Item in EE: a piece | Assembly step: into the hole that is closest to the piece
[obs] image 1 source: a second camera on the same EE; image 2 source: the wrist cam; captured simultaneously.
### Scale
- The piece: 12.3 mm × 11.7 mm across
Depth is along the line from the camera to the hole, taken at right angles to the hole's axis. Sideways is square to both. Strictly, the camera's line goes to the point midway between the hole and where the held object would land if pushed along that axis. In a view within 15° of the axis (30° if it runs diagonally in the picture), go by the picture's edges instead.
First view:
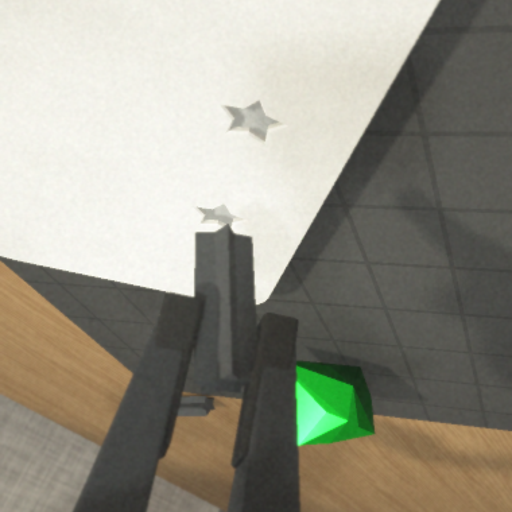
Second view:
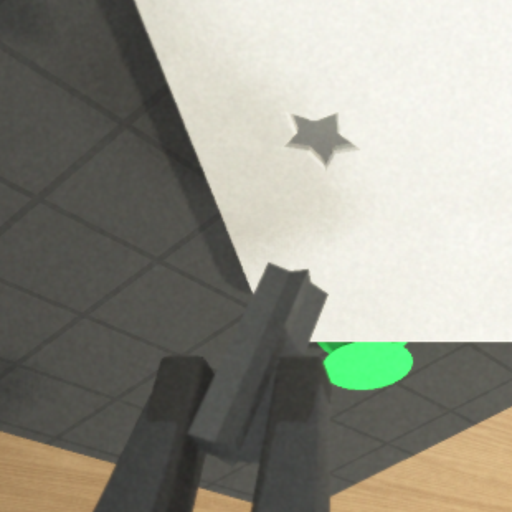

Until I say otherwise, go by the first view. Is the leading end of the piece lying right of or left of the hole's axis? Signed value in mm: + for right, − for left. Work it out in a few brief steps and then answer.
Tip at (222, 239), hole at (252, 122)
Gap along the axis ≈ 36.9 mm
Pushed straight in, it lands at (251, 116)
Its miss has a component of 1.9 px left
Scale that way ≈ 4.11 px/mm
Offset = 1.9 / 4.11 = 0.5 mm
Answer: -0.5
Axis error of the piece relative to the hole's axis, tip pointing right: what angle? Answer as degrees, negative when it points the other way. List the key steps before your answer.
Tip at (222, 239)
30 mm back along its center line: (225, 367)
If it were straight, that would be at (192, 367)
The difference has a component of 32.2 px right
At about 5.29 px/mm, that's 32.2 / 5.29 = 6.1 mm
Its back end leans asin(6.1 / 30) = 12° that way, so its tip points left
Answer: -12
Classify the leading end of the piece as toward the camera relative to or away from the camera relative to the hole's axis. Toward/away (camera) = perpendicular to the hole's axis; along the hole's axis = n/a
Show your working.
The first view: tip at (222, 239), hole at (252, 122)
The second view: tip at (294, 282), hole at (317, 139)
Let g be the gap along the axis, d the offset away from the first view's camera, and s the offset to the right in the first view
s ≈ -0.5 mm
In the first view it looks 26.6 mm out along the axis: 0.76 g + 0.65 d = 26.6
In the second view it looks 26.3 mm out along the axis: 0.68 g - 0.68 d + 0.28 s = 26.3
Solving: g = 36.8 mm, d = -2.1 mm
Answer: toward
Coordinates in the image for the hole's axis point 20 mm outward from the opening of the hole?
(237, 184)
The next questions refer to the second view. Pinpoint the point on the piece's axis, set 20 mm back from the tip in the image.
(253, 377)
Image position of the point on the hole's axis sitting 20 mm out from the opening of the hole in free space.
(303, 207)
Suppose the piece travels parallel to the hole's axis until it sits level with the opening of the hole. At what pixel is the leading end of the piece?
(322, 146)
